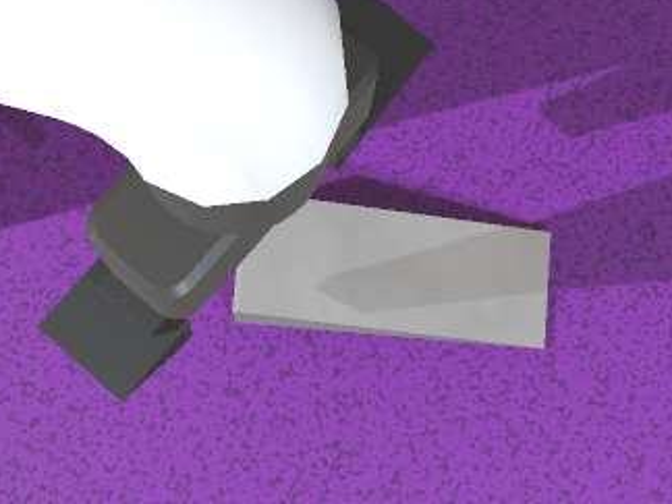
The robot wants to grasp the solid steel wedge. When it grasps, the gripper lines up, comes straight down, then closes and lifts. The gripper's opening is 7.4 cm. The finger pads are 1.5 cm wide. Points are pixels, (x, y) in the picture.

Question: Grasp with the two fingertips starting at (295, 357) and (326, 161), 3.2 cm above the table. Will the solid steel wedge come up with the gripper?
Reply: No
